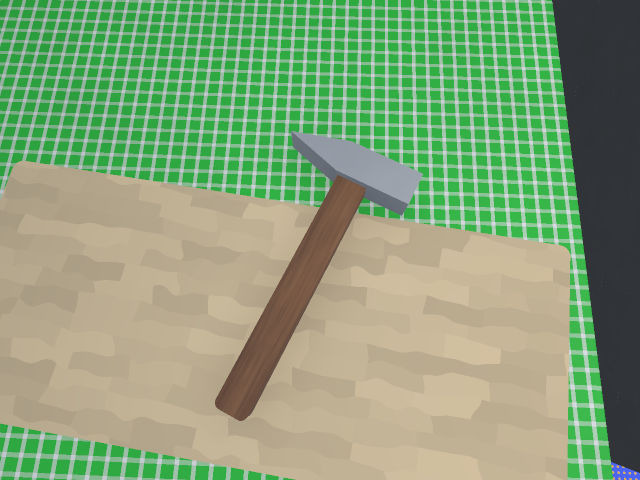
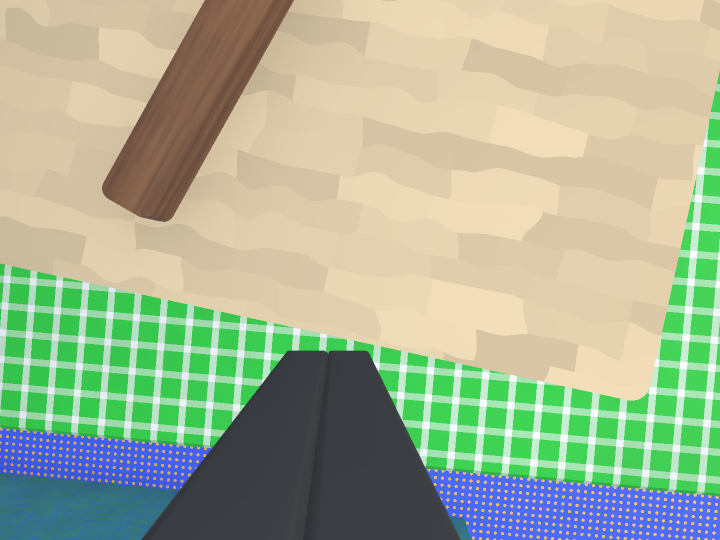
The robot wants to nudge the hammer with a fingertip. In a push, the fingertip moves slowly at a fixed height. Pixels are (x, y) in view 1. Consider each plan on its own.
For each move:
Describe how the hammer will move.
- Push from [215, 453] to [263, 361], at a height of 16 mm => It slides along with almost no turn.
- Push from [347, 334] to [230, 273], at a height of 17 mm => It slides, and turns clockwise by about 30° (seen from above).
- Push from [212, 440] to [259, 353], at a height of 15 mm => It slides along with almost no turn.
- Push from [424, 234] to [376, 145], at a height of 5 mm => It slides, and turns counterclockwise by about 45° (seen from above).
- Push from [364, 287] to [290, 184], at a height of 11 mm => It slides, and turns clockwise by about 55° (seen from above).
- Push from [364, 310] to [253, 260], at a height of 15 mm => It slides, and turns clockwise by about 30° (seen from above).
